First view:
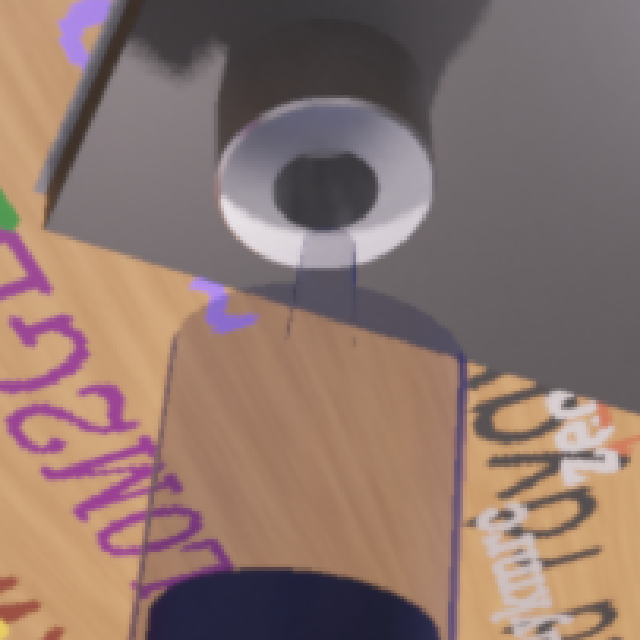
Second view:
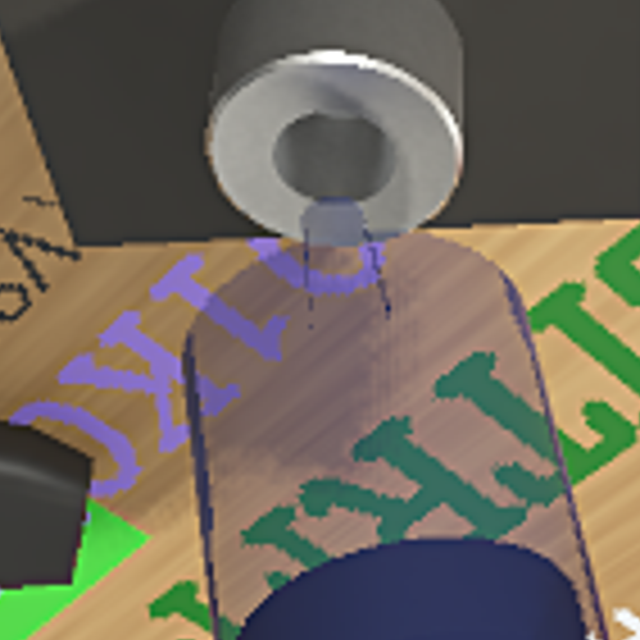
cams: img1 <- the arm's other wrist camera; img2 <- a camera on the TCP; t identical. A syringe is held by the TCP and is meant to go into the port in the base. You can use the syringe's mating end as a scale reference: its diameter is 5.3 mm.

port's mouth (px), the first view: (325, 191)
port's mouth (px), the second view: (334, 159)
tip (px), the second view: (332, 218)
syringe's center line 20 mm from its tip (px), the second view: (375, 450)
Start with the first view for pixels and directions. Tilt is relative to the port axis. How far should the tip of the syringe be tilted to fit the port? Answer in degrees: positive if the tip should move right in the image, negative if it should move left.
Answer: -7°
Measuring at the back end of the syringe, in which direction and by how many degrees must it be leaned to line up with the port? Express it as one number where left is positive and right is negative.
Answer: -7°
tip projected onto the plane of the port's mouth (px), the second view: (336, 157)
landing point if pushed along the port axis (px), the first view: (326, 193)
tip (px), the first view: (329, 244)
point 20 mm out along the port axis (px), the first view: (335, 376)
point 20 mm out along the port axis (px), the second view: (320, 378)
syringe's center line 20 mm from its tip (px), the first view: (309, 462)
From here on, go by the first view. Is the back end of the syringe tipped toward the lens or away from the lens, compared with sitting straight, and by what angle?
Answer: Away from the lens, 8°
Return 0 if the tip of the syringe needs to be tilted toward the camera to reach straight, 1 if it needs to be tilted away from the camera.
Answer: 1
